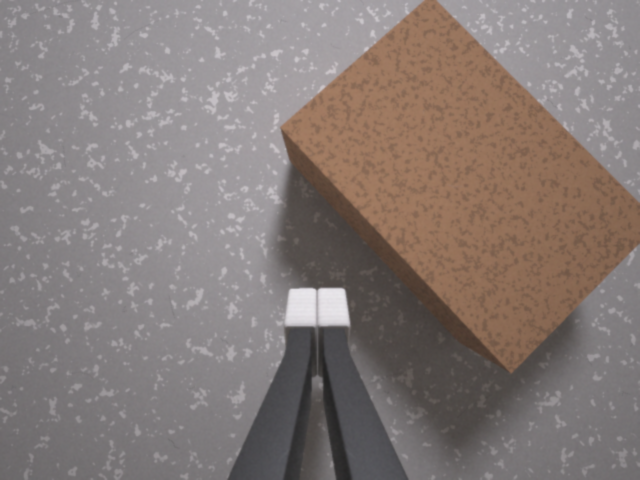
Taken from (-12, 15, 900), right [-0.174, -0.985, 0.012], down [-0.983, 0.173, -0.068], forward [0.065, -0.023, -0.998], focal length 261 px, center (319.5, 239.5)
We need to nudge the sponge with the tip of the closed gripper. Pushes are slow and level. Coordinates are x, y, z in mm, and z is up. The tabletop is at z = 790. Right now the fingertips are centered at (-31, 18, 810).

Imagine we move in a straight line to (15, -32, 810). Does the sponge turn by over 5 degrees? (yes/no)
yes

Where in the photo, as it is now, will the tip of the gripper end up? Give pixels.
(432, 160)

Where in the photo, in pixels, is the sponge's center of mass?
(446, 187)
